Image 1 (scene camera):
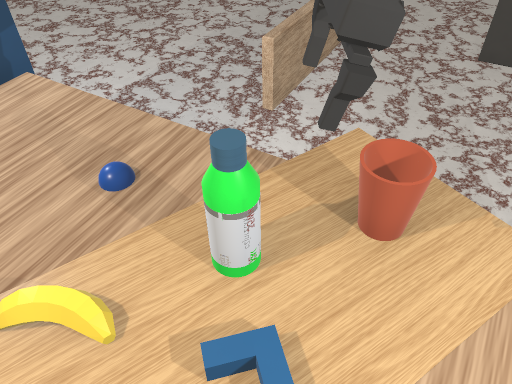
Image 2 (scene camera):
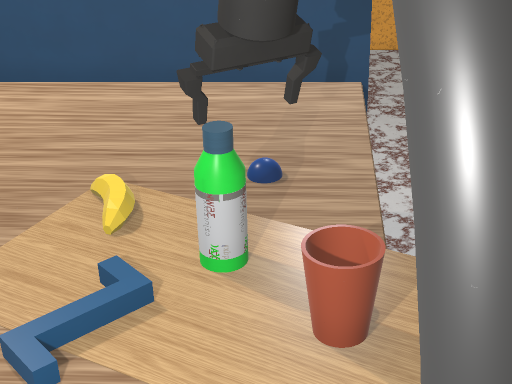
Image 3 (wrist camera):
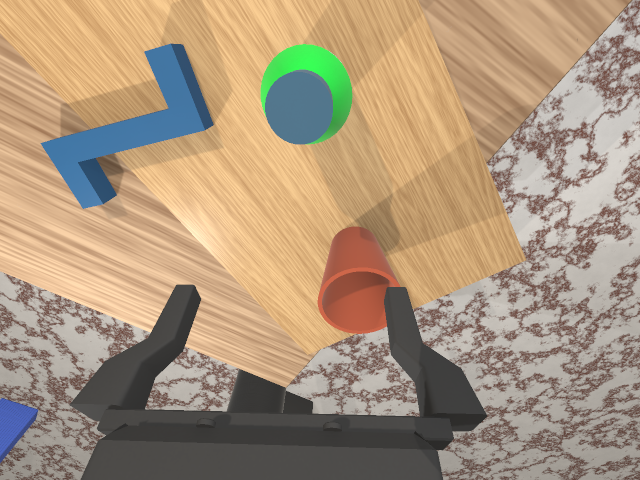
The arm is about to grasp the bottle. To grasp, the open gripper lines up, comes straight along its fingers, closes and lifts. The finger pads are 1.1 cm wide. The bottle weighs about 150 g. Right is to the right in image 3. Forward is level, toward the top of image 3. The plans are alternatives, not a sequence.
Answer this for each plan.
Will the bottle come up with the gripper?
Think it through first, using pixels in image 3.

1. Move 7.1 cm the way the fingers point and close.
Open fingertips: (235, 189) and (370, 189)
Their height above the table: 11.3 cm
Way in: clear.
Between the pads: nothing. They close 2.8 cm to the side of it.
Answer: No.

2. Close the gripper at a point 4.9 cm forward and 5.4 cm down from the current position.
Open fingertips: (219, 140) and (378, 140)
Their height above the table: 12.8 cm
Way in: clear.
The fingers overlap it by 1.3 cm from their tips.
They meet a corner or a slope.
That's too steep for friction to hold.
Answer: No.

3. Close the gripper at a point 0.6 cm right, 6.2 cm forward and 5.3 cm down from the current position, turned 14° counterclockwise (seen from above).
Open fingertips: (232, 133) and (394, 88)
Their height above the table: 12.9 cm
Way in: clear.
The fingers overlap it by 1.5 cm from their tips.
Width at the pads: 2.7 cm
Once gripped, the pads press on it head-on.
Weight: about 150 g
Center of mass: (310, 90)
The pads can hold that.
Answer: Yes.
